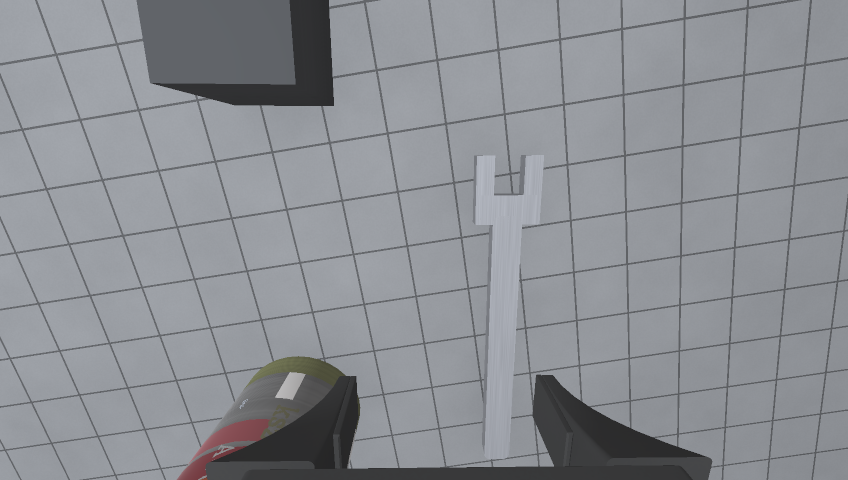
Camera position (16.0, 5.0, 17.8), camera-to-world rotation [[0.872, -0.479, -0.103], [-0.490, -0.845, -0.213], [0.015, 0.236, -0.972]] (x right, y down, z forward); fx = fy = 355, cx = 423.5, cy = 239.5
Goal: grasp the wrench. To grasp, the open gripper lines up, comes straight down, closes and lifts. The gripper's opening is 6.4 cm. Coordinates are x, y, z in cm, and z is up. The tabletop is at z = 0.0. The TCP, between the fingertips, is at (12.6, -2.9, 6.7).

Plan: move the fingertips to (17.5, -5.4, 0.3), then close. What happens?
It's held firmly, and lifts cleanly.
